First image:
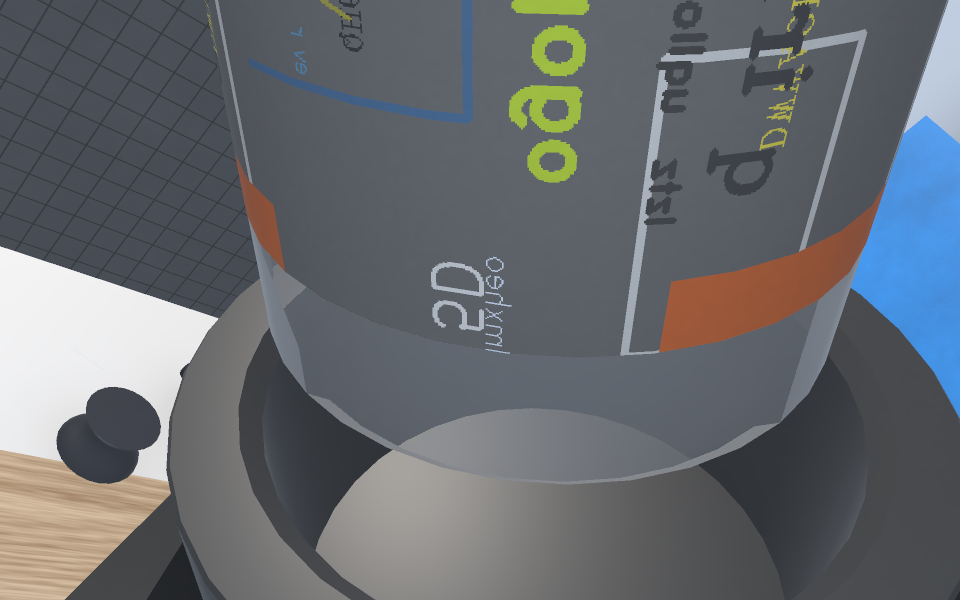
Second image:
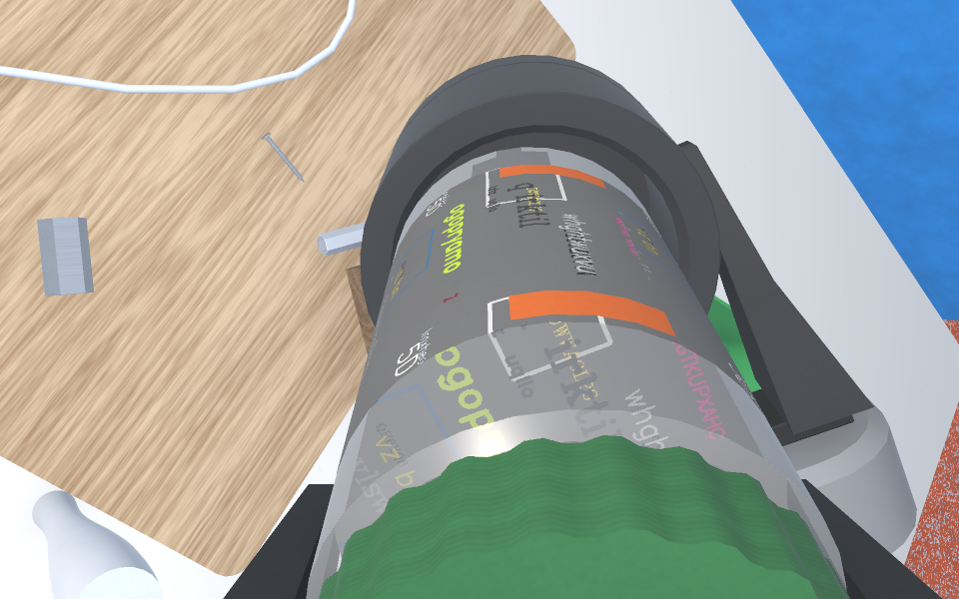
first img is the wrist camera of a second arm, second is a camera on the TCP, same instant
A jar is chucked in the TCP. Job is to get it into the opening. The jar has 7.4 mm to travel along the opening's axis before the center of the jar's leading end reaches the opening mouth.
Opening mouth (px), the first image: (559, 369)
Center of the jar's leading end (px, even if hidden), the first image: (543, 289)
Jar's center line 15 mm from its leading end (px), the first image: (550, 159)
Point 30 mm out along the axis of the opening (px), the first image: (580, 98)
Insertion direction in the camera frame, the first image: [0.00, 0.80, 0.59]
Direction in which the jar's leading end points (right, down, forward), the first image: [0.00, 0.81, 0.59]
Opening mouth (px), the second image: (539, 273)
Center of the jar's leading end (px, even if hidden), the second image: (526, 274)
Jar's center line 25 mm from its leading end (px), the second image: (533, 328)
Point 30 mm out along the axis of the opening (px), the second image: (550, 337)
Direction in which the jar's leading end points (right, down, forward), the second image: [0.00, -0.42, 0.91]
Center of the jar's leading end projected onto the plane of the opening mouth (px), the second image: (525, 261)
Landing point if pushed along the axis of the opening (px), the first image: (539, 344)
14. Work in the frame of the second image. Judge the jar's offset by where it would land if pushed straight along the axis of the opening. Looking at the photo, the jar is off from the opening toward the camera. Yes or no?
Yes
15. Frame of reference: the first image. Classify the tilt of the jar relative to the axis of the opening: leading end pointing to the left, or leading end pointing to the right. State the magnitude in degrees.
Left, 0.1°
